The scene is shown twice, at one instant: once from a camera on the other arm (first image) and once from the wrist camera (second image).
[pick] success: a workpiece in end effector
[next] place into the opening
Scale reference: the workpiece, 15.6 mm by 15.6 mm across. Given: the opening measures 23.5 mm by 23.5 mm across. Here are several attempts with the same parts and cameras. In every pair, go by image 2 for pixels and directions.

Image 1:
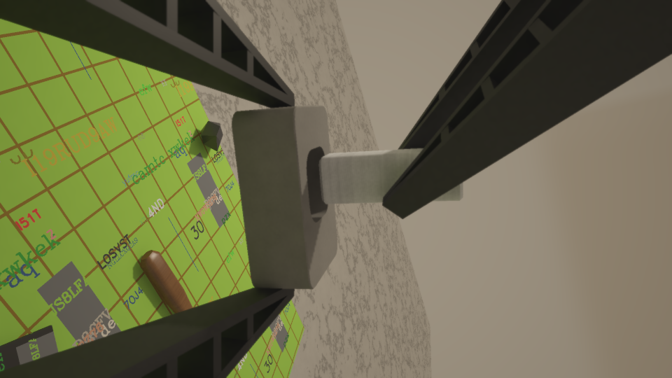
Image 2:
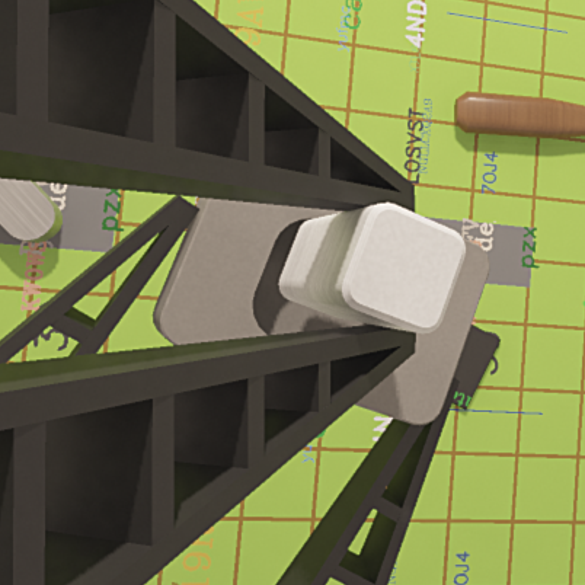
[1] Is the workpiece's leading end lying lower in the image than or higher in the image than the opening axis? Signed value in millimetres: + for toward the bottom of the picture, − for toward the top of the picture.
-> -3.7

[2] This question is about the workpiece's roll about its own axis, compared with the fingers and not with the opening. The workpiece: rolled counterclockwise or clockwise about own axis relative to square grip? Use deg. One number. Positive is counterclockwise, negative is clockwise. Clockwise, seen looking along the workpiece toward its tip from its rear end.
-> -21.3
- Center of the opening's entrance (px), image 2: (324, 289)

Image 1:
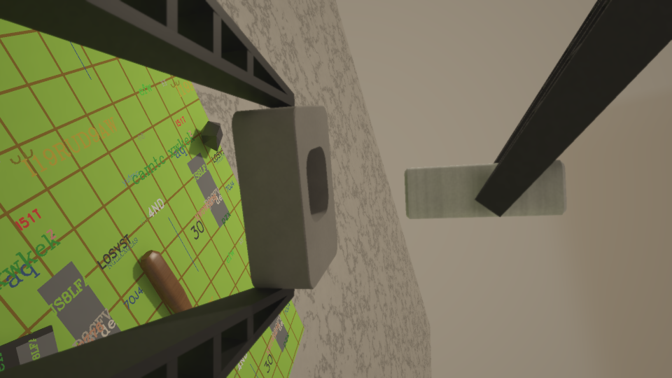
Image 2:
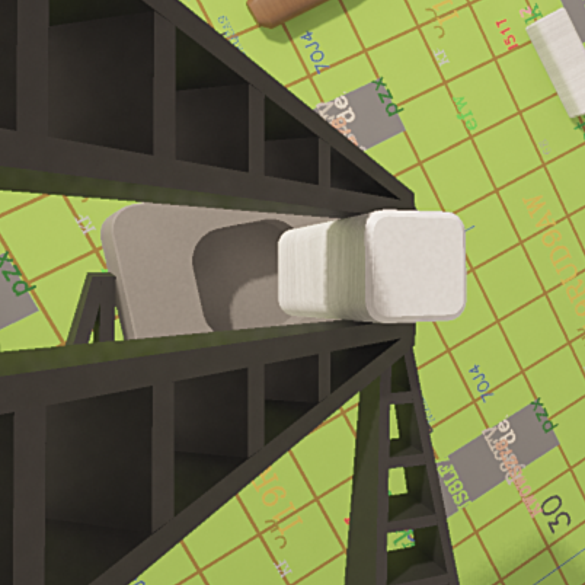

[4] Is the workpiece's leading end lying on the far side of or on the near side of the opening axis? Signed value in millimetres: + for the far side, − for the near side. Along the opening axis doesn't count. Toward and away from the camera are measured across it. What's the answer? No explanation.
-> +4.2

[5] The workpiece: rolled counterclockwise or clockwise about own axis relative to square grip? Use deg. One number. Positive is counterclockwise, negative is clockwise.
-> 0.0
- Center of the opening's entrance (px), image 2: (254, 278)

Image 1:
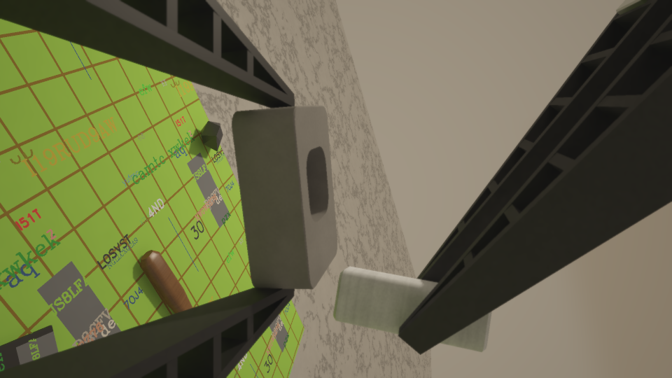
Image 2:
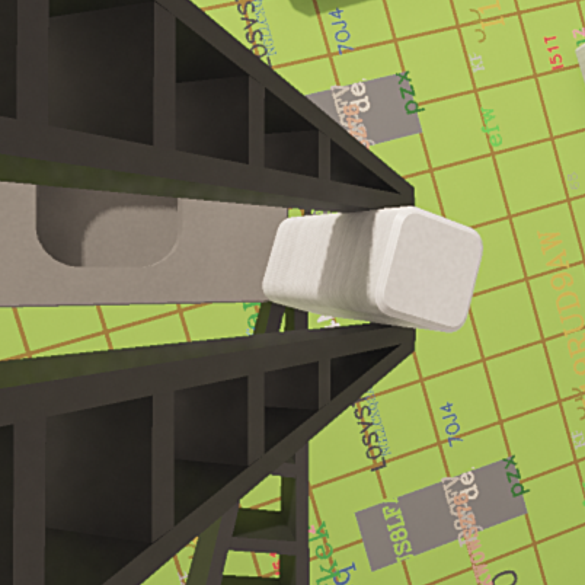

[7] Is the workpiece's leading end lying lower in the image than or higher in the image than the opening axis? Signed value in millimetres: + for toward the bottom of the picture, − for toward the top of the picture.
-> +11.7

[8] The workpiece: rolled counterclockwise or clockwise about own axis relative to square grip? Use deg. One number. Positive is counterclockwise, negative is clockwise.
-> -16.3
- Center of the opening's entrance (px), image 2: (111, 199)
